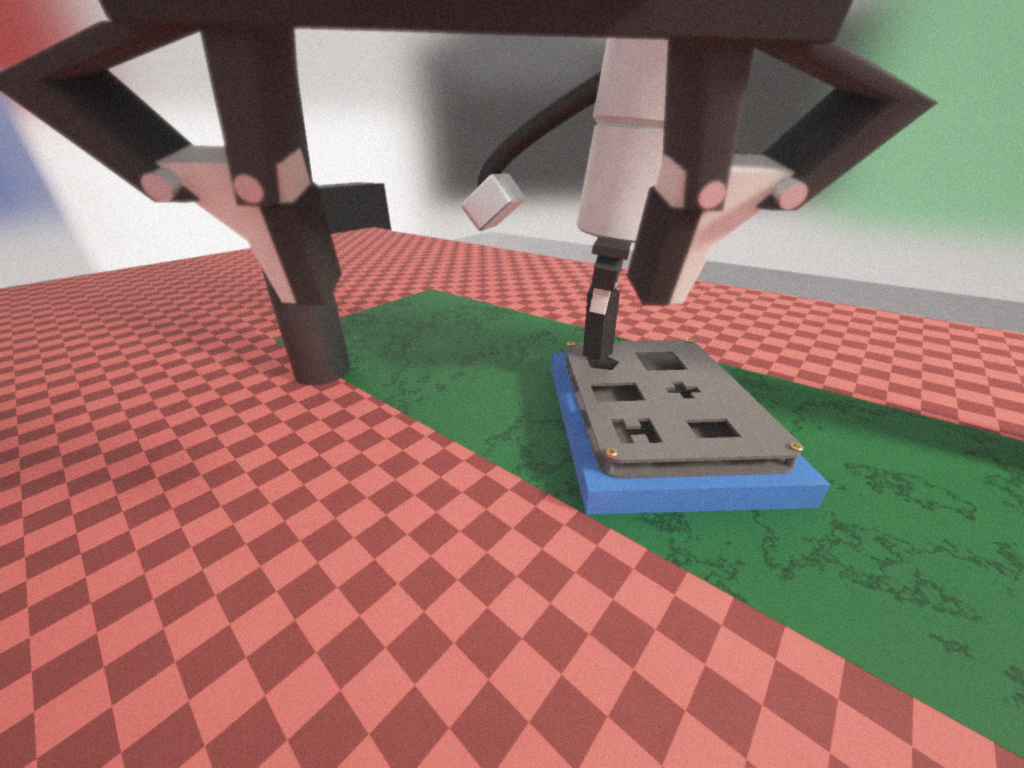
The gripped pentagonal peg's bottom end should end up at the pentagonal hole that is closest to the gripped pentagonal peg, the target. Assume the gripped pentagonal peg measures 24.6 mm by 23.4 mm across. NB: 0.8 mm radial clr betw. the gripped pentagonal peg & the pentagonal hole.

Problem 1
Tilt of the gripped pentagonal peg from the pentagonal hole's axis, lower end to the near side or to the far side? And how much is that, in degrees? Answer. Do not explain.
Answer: far side, 5.2°

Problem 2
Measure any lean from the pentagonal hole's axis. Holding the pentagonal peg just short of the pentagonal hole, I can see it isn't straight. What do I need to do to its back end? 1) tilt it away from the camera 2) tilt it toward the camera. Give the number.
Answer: 1

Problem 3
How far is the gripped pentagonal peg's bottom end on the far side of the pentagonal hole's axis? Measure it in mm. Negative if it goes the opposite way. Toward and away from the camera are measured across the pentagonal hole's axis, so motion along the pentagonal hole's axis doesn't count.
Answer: 13.8

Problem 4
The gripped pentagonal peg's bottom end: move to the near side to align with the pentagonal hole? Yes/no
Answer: yes

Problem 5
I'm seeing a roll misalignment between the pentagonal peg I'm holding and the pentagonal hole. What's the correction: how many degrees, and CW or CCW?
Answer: 18.4° CCW

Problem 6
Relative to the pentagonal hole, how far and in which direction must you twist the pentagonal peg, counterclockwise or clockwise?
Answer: Twist it 18.4° counterclockwise.

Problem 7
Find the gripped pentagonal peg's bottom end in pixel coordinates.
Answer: x=596, y=353

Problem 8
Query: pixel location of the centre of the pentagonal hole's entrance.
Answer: x=602, y=362

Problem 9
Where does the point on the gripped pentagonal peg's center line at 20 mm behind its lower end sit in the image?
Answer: x=598, y=331

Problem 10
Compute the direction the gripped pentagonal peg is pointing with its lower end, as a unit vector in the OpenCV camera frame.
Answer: [0.05, 0.82, 0.57]

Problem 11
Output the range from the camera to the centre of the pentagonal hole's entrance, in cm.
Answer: 33.2 cm

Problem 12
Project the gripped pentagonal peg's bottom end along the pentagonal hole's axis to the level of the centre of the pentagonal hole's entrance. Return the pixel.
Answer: x=596, y=354

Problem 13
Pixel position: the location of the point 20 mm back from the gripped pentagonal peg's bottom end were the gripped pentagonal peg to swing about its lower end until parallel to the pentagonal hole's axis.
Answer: x=598, y=330
